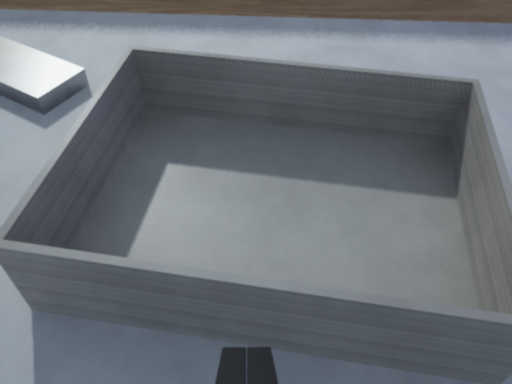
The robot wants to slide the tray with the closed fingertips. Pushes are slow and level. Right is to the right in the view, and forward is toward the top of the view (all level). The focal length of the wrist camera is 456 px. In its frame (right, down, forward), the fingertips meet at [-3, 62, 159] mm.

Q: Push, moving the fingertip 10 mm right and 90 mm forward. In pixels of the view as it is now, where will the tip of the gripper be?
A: [270, 184]

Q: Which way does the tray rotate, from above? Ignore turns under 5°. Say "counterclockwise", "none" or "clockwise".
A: none

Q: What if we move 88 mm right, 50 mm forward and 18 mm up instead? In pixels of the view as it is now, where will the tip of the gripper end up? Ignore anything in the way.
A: [468, 225]
